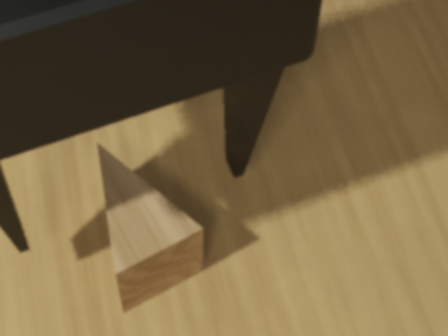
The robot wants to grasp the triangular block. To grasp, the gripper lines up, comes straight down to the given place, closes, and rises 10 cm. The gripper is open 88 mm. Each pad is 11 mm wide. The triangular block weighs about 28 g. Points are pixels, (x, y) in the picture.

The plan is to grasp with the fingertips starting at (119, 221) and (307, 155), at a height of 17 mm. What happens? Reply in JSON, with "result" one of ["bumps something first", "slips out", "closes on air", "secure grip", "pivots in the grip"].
{"result": "bumps something first"}
